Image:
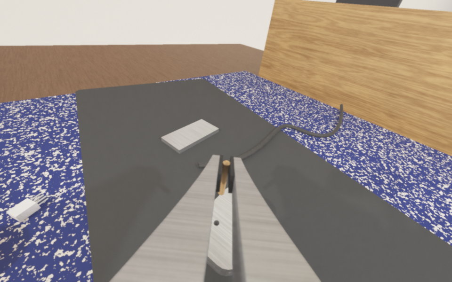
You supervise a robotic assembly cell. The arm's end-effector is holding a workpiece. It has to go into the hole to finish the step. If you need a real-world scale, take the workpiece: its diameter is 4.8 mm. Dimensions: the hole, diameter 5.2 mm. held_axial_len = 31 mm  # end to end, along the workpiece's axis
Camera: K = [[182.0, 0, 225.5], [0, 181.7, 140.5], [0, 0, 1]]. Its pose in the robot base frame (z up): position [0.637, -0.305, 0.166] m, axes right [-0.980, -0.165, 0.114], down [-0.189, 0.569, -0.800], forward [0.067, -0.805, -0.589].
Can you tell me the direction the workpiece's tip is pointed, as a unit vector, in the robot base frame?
[0.01, 0.00, -1.00]

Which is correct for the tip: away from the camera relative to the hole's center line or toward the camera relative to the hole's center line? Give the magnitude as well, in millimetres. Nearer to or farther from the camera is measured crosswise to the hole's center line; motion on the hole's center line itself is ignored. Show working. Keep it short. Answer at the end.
Tip at (221, 192), hole at (216, 222)
Gap along the axis ≈ 41.2 mm
Pushed straight in, it lands at (216, 222)
Its miss has a component of 0.9 px away from the camera
Scale that way ≈ 1.08 px/mm
Offset = 0.9 / 1.08 = 0.8 mm
Answer: away, 0.8 mm

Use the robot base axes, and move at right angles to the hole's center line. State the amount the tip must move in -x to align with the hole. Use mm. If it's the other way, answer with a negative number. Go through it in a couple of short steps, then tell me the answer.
Move right ≈ 0.0 mm, along [-1.00, -0.06, 0.00]
Move away from the camera ≈ -0.8 mm, along [0.06, -1.00, 0.00]
x: 0.0 × -1.0 + -0.8 × 0.06 = 0.0 mm
Answer: 0.0

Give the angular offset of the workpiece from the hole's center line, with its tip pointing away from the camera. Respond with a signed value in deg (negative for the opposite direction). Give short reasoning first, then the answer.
Tip at (221, 192)
30 mm back along its center line: (226, 163)
If it were straight, that would be at (225, 163)
The difference has a component of 0.0 px away from the camera
At about 1.05 px/mm, that's 0.0 / 1.05 = 0.0 mm
Its rear end leans asin(0.0 / 30) = 0° that way
Answer: 0

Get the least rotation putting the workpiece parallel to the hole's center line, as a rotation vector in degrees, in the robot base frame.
[0, 1, 0]

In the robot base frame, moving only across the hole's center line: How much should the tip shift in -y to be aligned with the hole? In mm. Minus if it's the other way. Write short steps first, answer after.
Move right ≈ 0.0 mm, along [-1.00, -0.06, 0.00]
Move away from the camera ≈ -0.8 mm, along [0.06, -1.00, 0.00]
y: 0.0 × -0.06 + -0.8 × -1.0 = 0.8 mm
Answer: -0.8
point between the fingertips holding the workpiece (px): (225, 163)
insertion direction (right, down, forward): [-0.11, 0.80, 0.59]
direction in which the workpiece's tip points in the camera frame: [-0.13, 0.80, 0.59]
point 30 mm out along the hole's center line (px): (219, 202)
